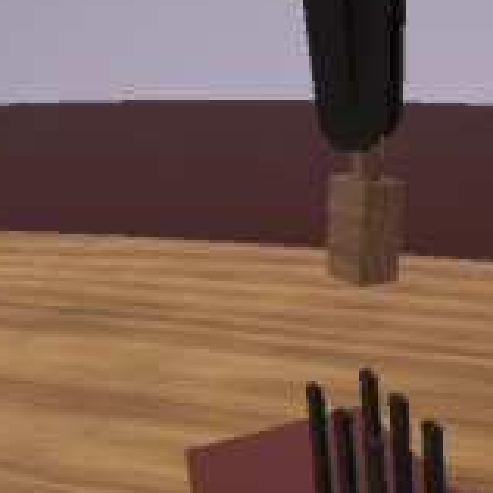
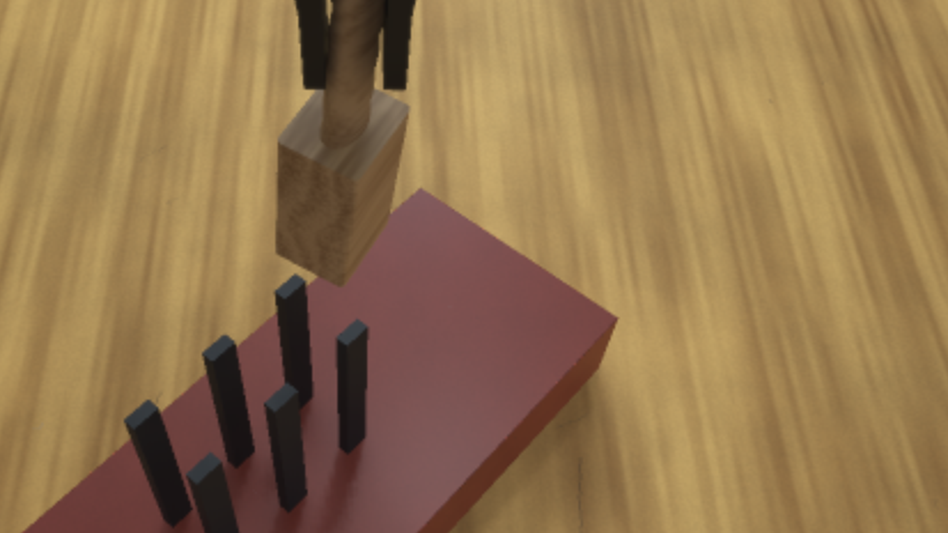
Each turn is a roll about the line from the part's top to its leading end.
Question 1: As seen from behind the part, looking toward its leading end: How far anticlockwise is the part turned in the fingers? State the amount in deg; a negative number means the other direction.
-29.0
